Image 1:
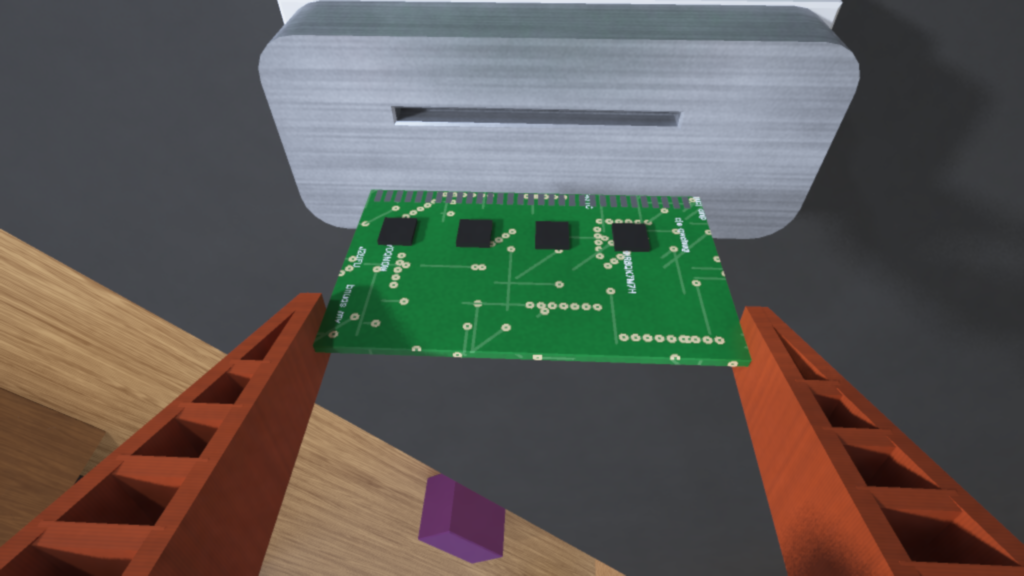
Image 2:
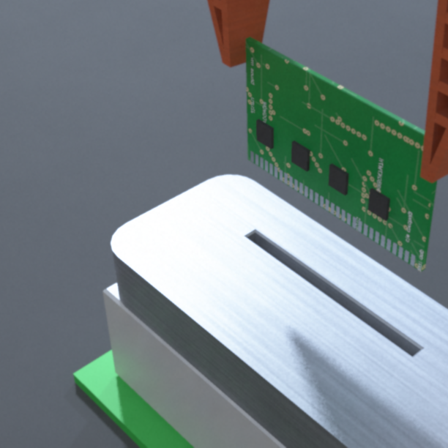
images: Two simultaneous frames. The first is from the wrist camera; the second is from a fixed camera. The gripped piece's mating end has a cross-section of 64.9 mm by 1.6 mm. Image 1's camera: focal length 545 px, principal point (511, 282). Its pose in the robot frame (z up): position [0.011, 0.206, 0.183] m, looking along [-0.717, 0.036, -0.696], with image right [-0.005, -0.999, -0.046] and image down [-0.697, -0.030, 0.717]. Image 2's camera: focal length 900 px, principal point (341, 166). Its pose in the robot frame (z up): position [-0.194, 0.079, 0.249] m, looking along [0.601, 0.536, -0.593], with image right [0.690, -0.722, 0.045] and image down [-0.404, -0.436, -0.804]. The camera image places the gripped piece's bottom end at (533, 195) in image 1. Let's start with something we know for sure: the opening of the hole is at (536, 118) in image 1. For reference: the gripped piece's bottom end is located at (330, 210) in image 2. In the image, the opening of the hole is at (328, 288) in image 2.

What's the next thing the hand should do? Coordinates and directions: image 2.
It's lined up and straight, so slide it straight in.
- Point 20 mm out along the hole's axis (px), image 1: (534, 166)
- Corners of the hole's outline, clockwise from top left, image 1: (394, 108), (681, 113), (678, 128), (396, 122)
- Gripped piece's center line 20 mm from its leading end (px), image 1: (531, 265)
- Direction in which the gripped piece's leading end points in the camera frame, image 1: [0.04, -0.72, 0.70]
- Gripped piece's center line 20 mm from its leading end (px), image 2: (333, 150)
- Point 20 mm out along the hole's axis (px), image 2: (330, 235)
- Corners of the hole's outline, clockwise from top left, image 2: (246, 235), (255, 230), (421, 348), (412, 355)
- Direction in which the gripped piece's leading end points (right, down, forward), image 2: [-0.05, 0.80, 0.59]
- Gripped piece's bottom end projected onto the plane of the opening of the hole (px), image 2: (326, 289)
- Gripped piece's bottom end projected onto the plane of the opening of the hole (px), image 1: (535, 120)
